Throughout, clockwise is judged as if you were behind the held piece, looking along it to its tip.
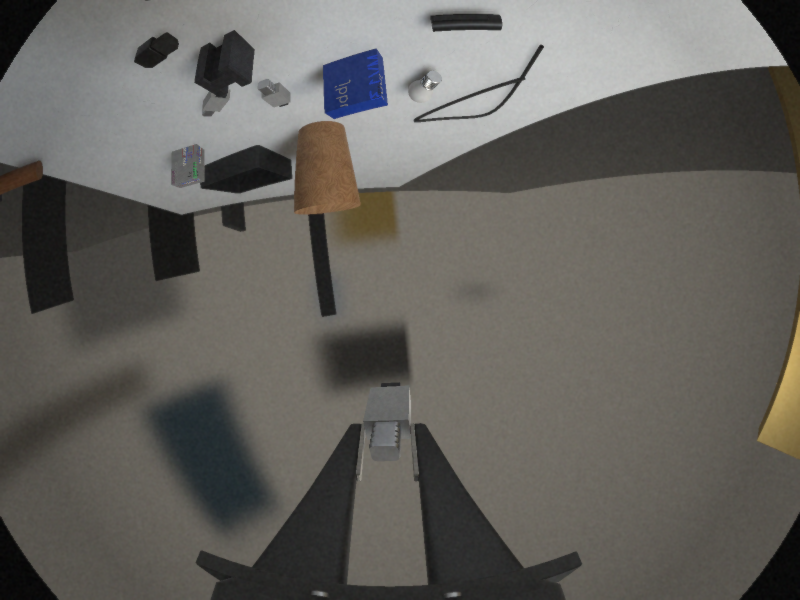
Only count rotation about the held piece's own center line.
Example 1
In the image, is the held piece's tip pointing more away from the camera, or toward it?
Away
